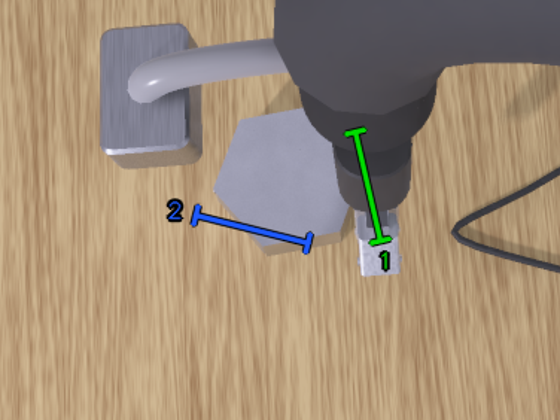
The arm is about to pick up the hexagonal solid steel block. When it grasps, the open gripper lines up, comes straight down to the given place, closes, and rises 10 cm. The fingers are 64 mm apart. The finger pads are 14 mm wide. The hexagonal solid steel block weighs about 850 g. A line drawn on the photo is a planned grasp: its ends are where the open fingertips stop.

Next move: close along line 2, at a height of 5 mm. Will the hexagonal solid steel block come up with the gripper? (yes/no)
no
